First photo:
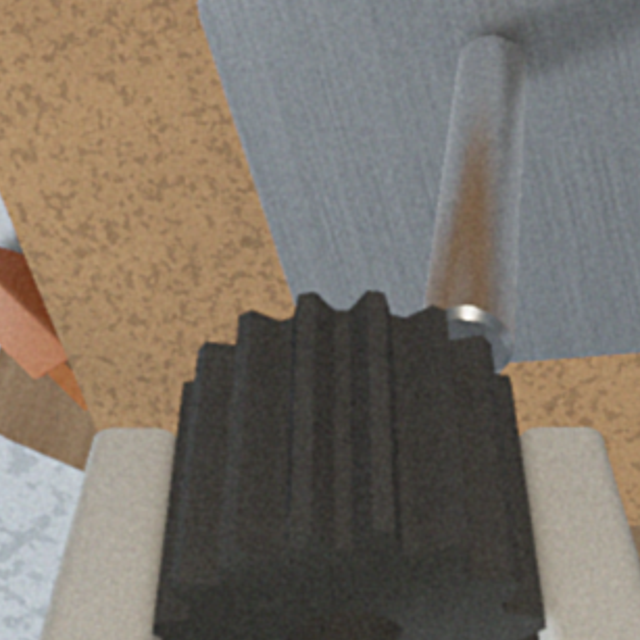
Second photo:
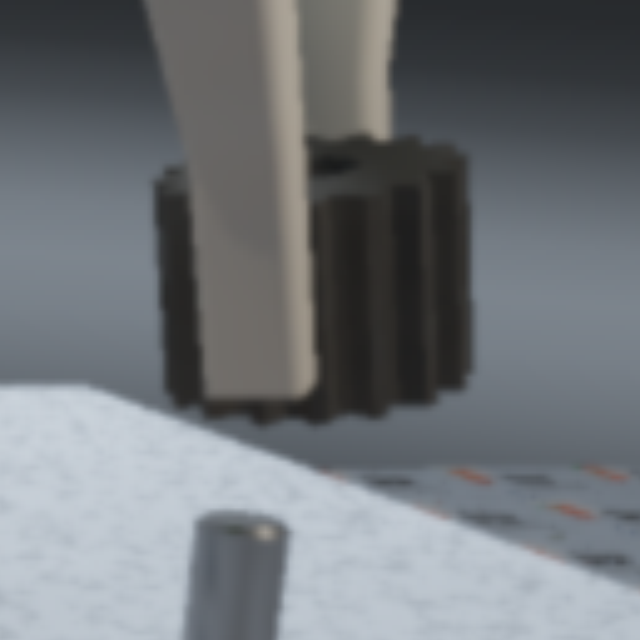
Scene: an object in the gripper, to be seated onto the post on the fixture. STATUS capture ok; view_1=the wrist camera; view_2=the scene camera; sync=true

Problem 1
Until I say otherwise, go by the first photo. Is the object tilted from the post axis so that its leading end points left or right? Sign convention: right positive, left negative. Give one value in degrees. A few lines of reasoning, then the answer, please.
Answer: Leading end at [347, 405]
20 mm back along its center line: [348, 610]
If it were straight, that would be at [310, 587]
The difference has a component of 41.2 px right
At about 12.08 px/mm, that's 41.2 / 12.08 = 3.4 mm
Its back end leans asin(3.4 / 20) = 10° that way, so its leading end points left
Final answer: -10
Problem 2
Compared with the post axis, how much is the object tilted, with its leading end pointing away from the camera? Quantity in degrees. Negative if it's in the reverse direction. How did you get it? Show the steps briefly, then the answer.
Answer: Leading end at [347, 405]
20 mm back along its center line: [348, 610]
If it were straight, that would be at [310, 587]
The difference has a component of 19.4 px away from the camera
At about 8.28 px/mm, that's 19.4 / 8.28 = 2.3 mm
Its back end leans asin(2.3 / 20) = 7° that way, so its leading end points toward the camera
Final answer: -7
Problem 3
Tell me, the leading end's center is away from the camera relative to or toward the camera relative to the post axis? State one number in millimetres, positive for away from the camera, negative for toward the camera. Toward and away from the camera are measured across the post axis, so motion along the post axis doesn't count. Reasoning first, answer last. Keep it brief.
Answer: The first photo: leading end at [347, 405], post at [465, 349]
The second photo: leading end at [318, 382], post at [244, 518]
Let g be the gap along the axis, d the offset away from the first photo's camera, and s the offset to the right in the first photo
s ≈ -11.0 mm
In the first photo it looks 6.6 mm out along the axis: 0.68 g + 0.73 d + 0.04 s = 6.6
In the second photo it looks 15.2 mm out along the axis: 0.98 g + 0.06 d - 0.18 s = 15.2
Solving: g = 13.7 mm, d = -3.1 mm
Final answer: -3.1
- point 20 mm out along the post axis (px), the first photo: [450, 504]
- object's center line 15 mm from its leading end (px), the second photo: [312, 244]
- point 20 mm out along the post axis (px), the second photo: [267, 328]
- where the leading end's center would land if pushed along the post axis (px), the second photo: [302, 507]
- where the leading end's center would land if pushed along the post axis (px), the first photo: [366, 309]
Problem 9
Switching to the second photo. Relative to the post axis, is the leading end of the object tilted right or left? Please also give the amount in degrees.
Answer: right, 9°
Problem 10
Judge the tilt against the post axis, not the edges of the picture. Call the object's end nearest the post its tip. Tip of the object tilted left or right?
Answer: Right
